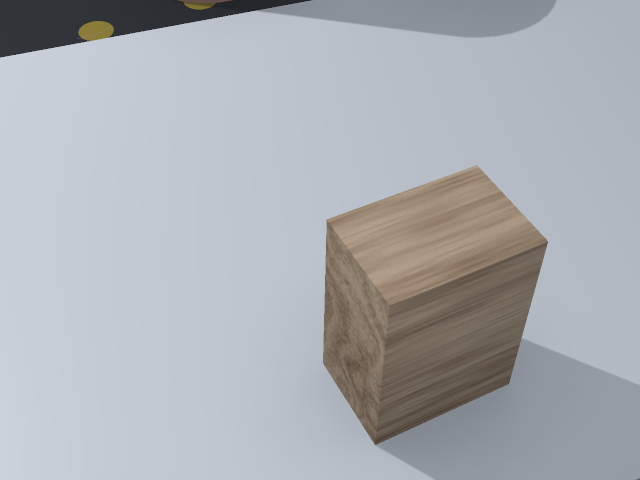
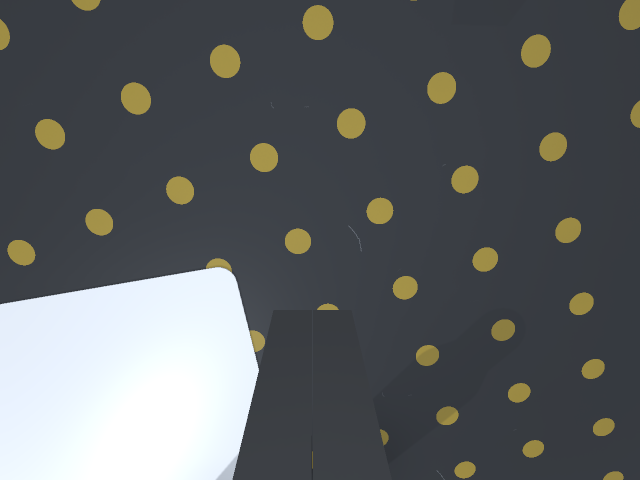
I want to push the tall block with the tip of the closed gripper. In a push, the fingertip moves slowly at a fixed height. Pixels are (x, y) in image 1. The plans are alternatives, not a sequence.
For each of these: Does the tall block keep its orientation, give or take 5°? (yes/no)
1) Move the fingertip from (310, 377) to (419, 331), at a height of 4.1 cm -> no
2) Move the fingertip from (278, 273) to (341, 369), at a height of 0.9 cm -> no
